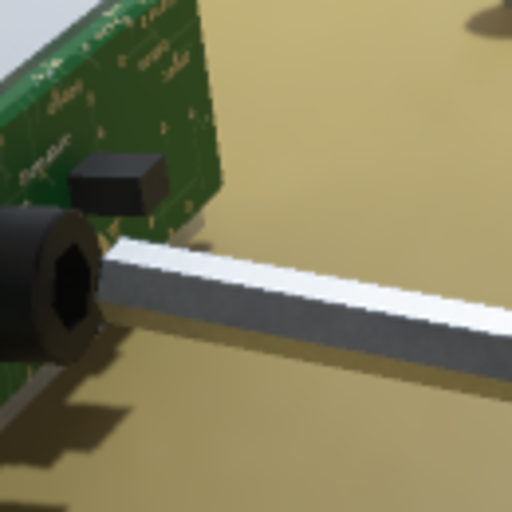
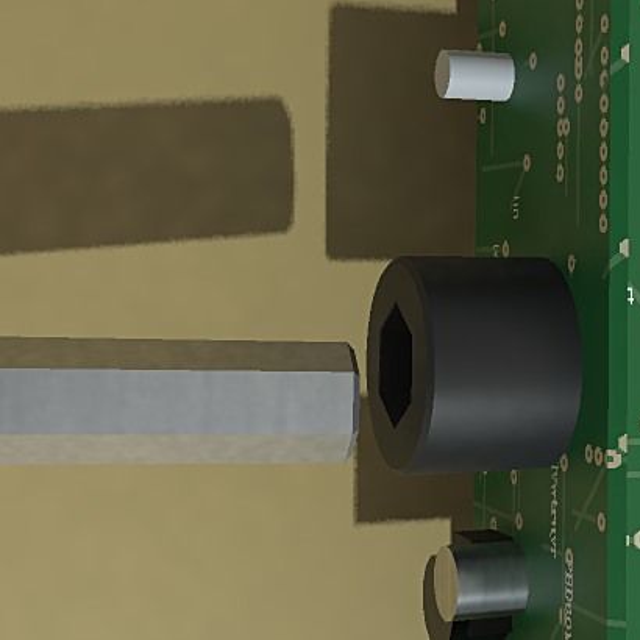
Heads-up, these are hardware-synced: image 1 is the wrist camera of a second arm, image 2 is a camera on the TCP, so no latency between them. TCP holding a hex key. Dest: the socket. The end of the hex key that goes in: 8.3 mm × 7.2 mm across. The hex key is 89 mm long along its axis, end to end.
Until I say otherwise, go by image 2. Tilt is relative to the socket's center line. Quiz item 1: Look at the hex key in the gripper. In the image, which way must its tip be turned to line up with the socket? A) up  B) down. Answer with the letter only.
A
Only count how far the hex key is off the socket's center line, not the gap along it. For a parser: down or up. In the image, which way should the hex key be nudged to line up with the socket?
up
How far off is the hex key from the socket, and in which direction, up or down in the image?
2.5 mm down
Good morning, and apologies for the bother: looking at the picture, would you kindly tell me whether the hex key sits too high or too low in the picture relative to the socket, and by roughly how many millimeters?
Too low, by 2.5 mm
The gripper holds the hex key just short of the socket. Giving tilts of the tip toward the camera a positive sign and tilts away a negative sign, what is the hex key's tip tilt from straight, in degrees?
+8°
